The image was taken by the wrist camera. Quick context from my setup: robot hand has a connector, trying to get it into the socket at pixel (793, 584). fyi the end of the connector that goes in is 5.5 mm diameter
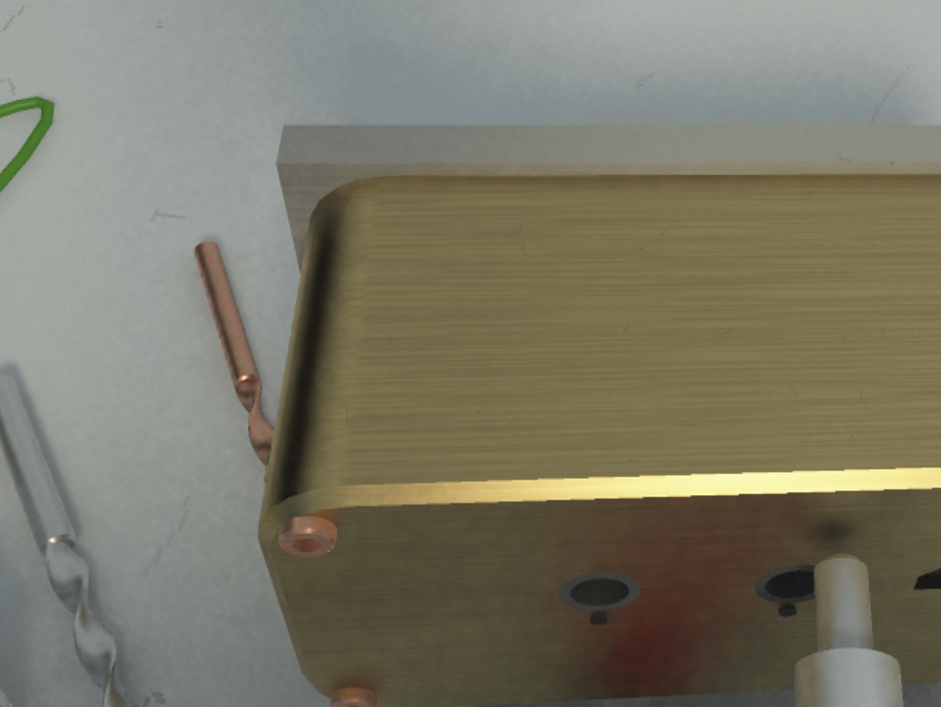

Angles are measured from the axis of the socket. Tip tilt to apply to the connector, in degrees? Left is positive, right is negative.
+5°
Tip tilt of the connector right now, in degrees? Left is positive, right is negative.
-5°
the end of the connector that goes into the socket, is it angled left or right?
right
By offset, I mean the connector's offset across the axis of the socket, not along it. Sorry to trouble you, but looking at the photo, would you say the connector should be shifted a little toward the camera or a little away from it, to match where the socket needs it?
away
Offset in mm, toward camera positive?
7 mm
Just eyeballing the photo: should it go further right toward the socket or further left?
It should go further left.
